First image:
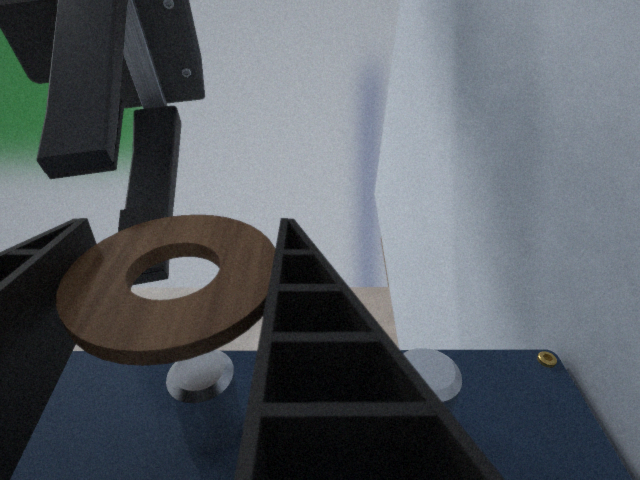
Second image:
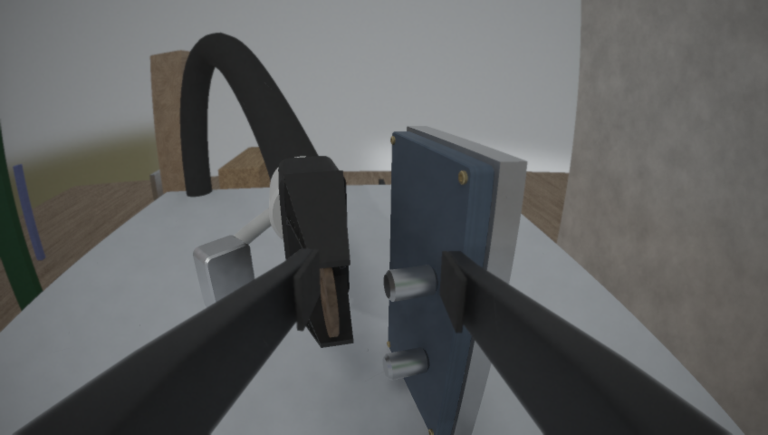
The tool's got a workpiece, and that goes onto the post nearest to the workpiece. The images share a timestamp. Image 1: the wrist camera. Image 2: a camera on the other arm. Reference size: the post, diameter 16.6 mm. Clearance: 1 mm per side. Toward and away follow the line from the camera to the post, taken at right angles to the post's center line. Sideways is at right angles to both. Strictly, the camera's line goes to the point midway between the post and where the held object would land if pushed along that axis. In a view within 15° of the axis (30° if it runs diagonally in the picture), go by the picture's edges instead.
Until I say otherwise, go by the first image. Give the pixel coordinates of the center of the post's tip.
(199, 369)

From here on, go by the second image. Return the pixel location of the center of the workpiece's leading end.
(331, 293)

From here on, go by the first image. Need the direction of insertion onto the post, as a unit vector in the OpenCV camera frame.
[-0.01, 0.82, 0.57]

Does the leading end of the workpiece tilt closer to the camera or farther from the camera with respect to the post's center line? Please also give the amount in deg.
0 deg

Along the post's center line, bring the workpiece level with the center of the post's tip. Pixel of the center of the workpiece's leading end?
(198, 370)

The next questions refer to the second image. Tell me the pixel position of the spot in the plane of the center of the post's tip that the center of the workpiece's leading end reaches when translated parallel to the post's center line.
(386, 286)

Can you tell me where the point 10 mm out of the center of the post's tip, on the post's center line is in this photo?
(367, 289)

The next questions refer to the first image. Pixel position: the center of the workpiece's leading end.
(177, 283)

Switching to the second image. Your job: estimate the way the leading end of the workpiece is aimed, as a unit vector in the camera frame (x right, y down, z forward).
[0.96, -0.09, 0.26]

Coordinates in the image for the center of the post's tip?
(386, 286)
